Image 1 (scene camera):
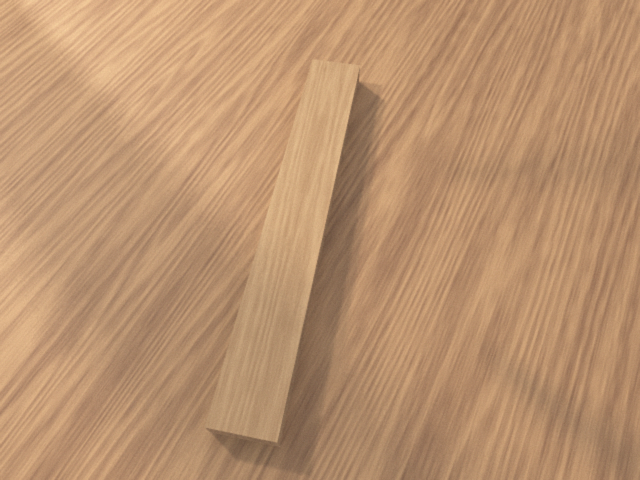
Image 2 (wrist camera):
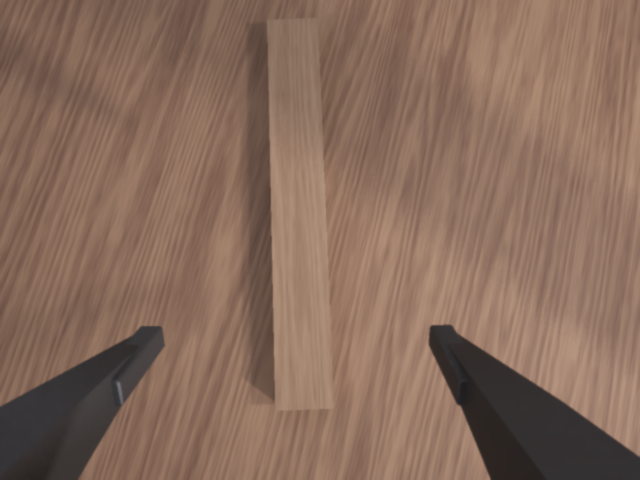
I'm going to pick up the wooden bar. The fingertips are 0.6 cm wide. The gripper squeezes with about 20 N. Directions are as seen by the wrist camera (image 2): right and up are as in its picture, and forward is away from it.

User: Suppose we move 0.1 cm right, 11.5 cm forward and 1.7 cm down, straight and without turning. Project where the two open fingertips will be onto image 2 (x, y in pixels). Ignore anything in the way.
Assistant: (235, 318) and (381, 318)

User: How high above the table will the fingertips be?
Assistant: -0.6 cm

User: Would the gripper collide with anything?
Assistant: Yes.
